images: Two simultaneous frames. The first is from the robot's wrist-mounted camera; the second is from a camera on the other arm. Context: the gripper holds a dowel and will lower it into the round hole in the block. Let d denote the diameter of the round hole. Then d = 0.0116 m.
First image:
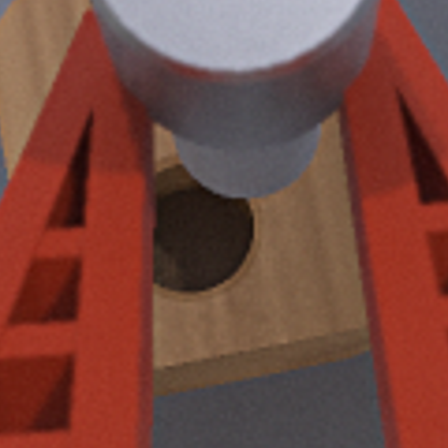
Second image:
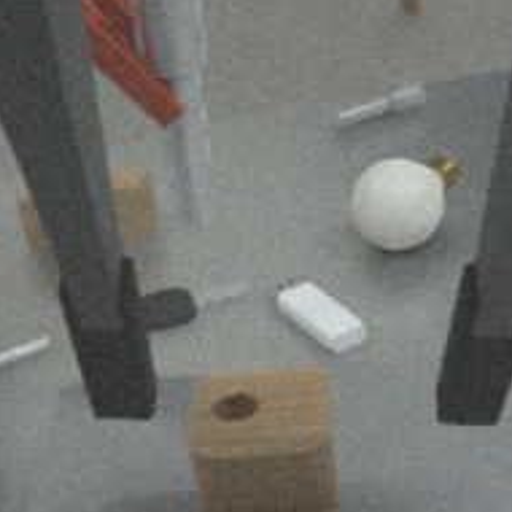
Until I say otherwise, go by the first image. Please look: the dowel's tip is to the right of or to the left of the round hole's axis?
Right
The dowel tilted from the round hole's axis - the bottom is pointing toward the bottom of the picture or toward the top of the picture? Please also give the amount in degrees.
0°
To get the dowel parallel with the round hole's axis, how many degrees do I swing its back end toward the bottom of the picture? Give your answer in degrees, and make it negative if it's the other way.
0
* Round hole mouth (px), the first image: (188, 226)
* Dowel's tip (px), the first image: (246, 124)
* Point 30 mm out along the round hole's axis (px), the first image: (176, 181)
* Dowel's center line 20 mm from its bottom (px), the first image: (242, 70)
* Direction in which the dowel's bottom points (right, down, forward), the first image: [0.00, 0.20, 0.98]
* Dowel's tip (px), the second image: (196, 213)
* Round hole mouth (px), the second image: (235, 404)
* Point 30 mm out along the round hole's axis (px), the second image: (220, 308)
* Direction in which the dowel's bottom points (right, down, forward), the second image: [0.08, 0.73, 0.68]
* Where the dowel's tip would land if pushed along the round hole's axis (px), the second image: (229, 418)
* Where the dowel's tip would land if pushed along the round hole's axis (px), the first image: (253, 229)
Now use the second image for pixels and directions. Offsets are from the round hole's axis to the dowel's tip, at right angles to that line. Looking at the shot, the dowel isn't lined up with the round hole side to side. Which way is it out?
Left
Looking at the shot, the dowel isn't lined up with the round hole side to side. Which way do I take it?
Right
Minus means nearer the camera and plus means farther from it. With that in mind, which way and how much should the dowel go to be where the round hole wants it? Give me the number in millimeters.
+5.4 mm
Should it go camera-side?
No.
